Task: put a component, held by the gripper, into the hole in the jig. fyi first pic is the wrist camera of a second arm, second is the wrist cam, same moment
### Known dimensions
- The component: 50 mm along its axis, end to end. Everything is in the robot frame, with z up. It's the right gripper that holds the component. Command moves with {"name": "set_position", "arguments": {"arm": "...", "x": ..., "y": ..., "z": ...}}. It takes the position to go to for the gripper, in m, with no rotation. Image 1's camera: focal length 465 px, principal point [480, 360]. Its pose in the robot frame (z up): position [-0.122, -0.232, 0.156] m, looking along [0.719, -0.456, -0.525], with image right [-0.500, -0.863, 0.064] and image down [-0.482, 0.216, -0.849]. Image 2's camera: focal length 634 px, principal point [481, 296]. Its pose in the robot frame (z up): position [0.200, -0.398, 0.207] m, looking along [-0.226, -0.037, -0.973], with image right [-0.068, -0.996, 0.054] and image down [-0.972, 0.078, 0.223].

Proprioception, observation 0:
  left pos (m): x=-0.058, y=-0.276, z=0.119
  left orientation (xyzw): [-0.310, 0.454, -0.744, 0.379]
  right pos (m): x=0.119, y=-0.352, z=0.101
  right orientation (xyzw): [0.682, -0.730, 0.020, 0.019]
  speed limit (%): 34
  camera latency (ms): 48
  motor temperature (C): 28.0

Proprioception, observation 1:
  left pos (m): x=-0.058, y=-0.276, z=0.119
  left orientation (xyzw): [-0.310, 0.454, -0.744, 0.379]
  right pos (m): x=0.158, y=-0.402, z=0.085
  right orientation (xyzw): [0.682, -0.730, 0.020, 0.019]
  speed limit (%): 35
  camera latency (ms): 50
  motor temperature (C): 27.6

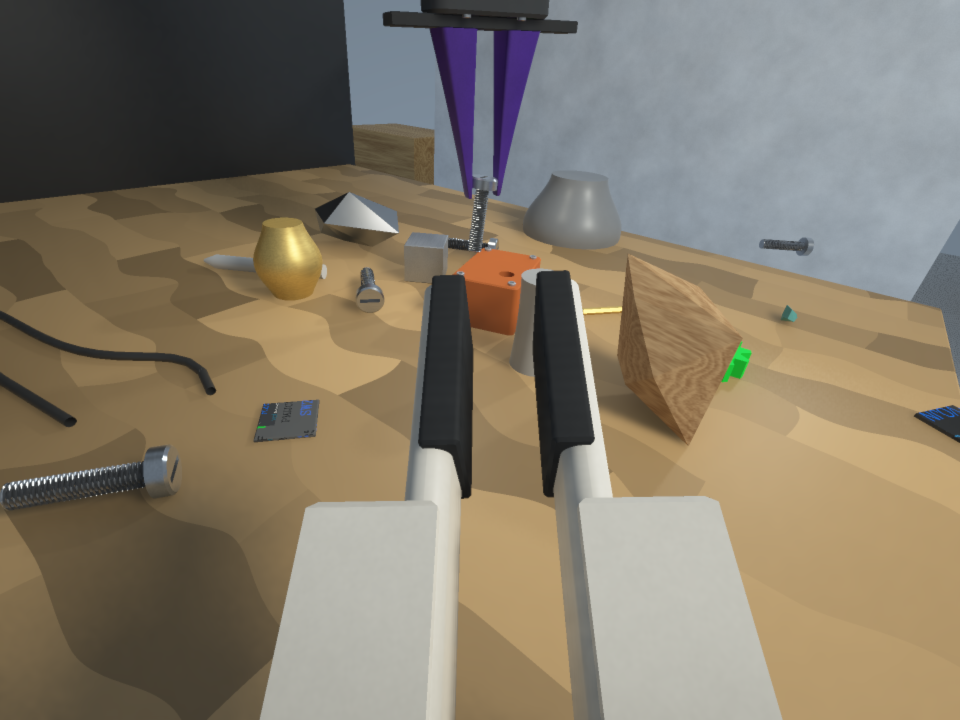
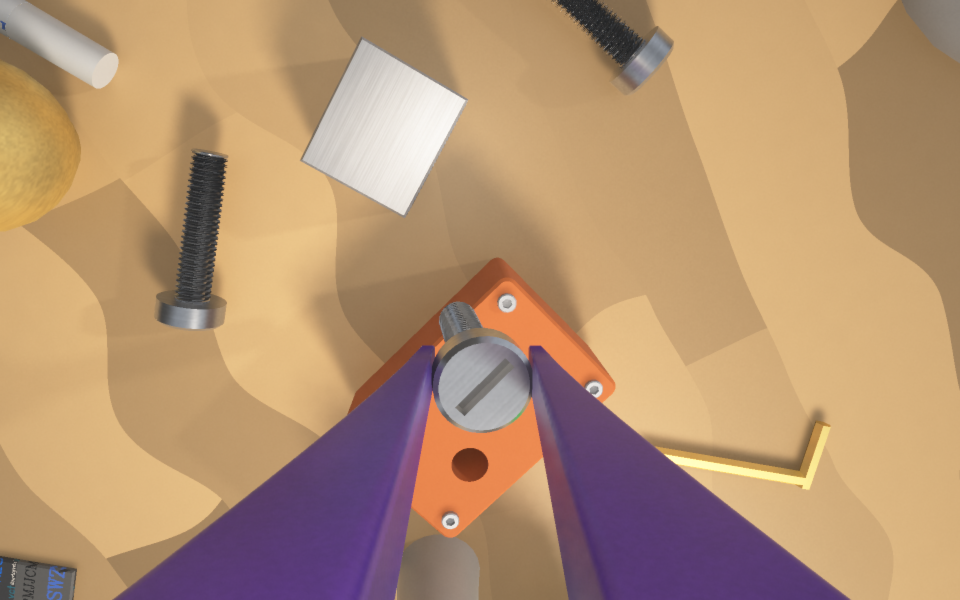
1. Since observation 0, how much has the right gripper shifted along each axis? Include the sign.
x=0.039, y=-0.050, z=-0.016
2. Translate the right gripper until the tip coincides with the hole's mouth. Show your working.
Now at x=0.158, y=-0.402, z=0.085
Move by x=-0.043, y=0.000, z=-0.002
x: 0.158 - 0.043 = 0.115
y: -0.402 + 0.000 = -0.402
z: 0.085 - 0.002 = 0.083
Answer: {"name": "set_position", "arguments": {"arm": "right", "x": 0.115, "y": -0.402, "z": 0.083}}
